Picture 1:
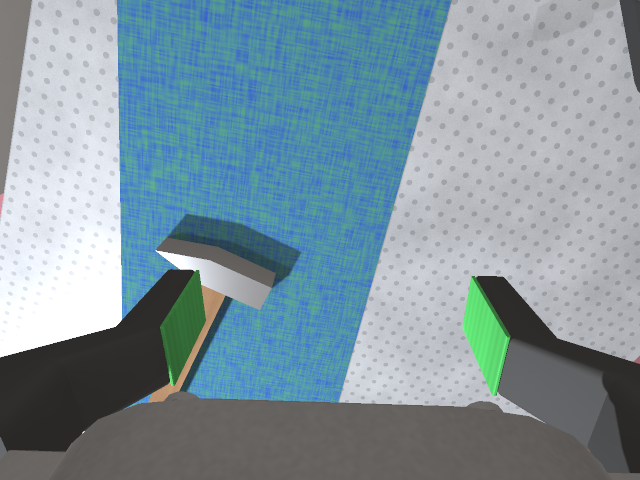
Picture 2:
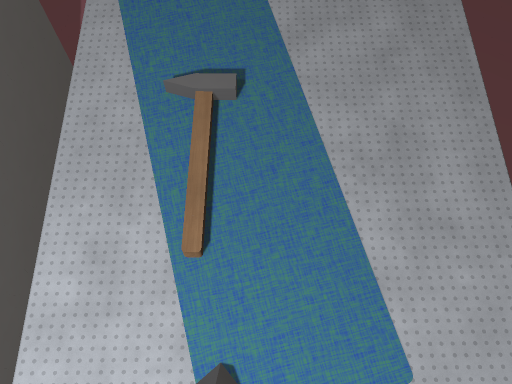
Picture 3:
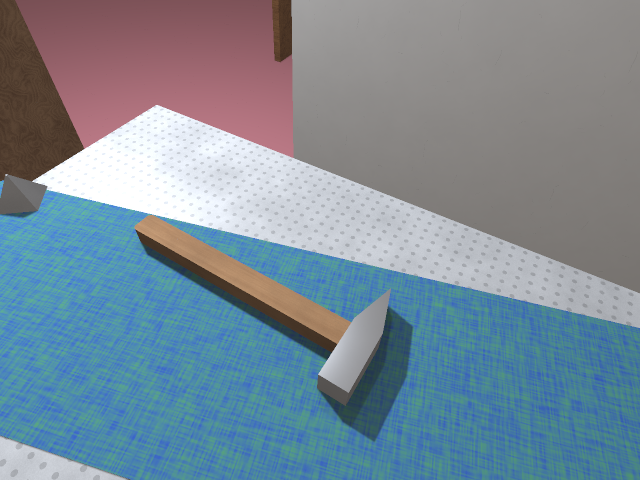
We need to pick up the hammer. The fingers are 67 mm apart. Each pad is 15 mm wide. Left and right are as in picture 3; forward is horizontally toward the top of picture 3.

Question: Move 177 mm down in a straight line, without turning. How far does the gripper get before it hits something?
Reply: All the way
